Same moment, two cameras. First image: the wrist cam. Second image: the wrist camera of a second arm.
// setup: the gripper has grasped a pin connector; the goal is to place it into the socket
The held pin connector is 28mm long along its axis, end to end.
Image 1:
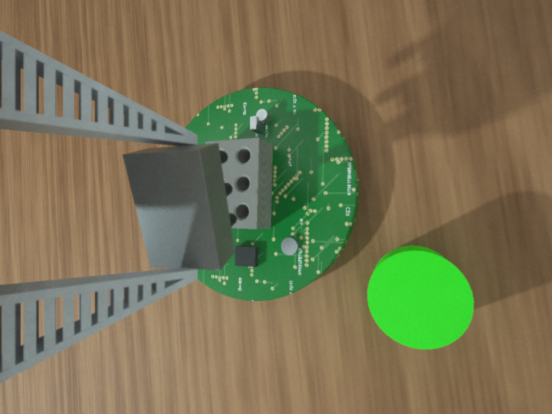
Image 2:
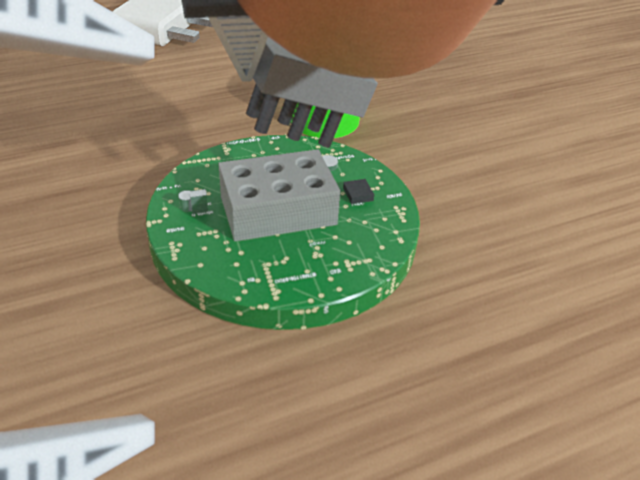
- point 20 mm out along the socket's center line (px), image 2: [278, 128]

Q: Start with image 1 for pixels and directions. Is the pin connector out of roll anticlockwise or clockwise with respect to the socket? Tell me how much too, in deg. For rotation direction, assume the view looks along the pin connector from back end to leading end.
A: 0 degrees

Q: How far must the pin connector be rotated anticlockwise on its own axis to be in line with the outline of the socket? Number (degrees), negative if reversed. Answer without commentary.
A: 0
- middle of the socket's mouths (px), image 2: [278, 176]
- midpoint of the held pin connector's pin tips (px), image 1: [212, 189]
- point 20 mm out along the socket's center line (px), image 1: [203, 177]
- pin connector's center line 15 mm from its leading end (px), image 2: [302, 90]

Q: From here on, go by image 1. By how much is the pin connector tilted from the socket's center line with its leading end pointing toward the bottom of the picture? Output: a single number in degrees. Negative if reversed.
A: -20
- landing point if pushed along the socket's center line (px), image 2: [287, 171]
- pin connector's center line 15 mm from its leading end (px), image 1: [192, 201]
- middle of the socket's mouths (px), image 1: [230, 183]
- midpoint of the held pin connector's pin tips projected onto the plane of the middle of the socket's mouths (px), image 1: [234, 193]

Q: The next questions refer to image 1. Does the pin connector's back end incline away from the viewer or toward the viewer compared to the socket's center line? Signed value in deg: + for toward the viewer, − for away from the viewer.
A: 10

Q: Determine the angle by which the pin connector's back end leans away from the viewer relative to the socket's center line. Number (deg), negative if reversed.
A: -10
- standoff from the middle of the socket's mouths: 18 mm

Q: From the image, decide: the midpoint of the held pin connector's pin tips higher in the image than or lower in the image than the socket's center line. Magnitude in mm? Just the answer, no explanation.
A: 4 mm lower

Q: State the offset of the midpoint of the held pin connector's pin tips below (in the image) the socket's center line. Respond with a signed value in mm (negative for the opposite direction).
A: 4
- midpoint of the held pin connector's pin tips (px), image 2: [288, 130]

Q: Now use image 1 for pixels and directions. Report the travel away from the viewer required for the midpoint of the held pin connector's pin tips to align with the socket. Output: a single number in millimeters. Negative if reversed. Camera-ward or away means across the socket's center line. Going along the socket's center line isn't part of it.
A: 3

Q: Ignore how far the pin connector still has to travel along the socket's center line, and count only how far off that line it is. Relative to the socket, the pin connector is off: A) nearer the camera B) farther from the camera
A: A

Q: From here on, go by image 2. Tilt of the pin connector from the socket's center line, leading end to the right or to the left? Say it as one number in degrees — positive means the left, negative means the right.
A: 19

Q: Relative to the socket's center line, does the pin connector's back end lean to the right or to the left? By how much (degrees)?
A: 19 degrees right

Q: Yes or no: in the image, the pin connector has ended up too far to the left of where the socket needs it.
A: No
